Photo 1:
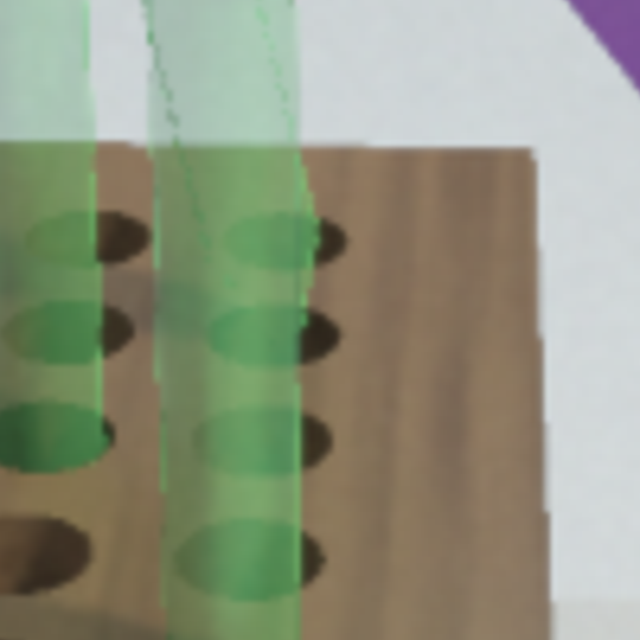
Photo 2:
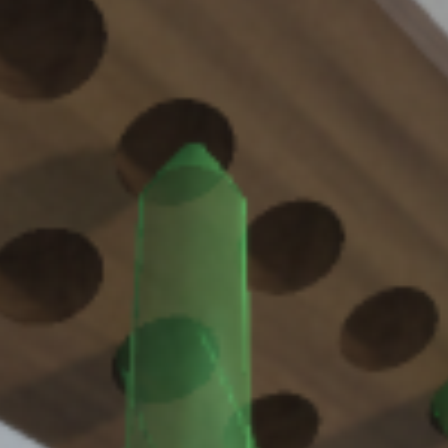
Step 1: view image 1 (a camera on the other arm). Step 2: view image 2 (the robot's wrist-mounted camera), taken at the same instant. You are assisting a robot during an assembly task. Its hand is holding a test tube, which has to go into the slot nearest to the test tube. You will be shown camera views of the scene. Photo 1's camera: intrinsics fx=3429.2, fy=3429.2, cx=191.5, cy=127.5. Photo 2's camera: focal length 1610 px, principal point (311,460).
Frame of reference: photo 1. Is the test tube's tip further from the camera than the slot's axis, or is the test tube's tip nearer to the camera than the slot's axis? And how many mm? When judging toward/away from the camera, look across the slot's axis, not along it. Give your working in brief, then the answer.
Photo 1: leading end at (287,337), slot at (273,335)
Photo 2: leading end at (193,153), slot at (175,153)
Let g be the gap along the axis, d the offset away from photo 1's camera, and s the offset to the right in photo 1
s ≈ 1.0 mm
In photo 1 it looks -0.1 mm out along the axis: 0.88 g + 0.48 d = -0.1
In photo 2 it looks 0.6 mm out along the axis: 0.59 g - 0.74 d - 0.32 s = 0.6
Solving: g = 0.4 mm, d = -0.9 mm
=> Nearer, 0.9 mm
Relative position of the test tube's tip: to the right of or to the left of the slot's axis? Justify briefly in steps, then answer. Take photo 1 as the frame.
Leading end at (287,337), slot at (273,335)
Gap along the axis ≈ 0.4 mm
Pushed straight in, it lands at (287,342)
Its miss has a component of 13.3 px to the right
Scale that way ≈ 13.78 px/mm
Offset = 13.3 / 13.78 = 1.0 mm
=> Right
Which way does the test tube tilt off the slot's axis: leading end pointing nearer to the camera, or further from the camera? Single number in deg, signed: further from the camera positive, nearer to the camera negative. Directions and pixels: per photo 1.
-10
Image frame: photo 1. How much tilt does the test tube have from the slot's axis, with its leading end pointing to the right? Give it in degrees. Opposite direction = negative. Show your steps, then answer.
Leading end at (287,337)
10 mm back along its center line: (253,208)
If it were straight, that would be at (285,213)
The difference has a component of 32.1 px to the left
At about 14.0 px/mm, that's 32.1 / 14.0 = 2.3 mm
Its tail end leans asin(2.3 / 10) = 13° that way, so its leading end points to the right
=> 13
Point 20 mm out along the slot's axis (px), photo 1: (270,85)
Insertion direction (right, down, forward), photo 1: [0.02, 0.90, 0.43]
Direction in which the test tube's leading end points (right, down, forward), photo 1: [0.25, 0.94, 0.24]
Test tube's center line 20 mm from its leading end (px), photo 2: (190,318)
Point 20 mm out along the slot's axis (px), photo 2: (250,303)
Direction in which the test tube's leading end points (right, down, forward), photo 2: [-0.04, -0.72, 0.70]
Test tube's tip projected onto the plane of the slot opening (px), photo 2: (192,151)
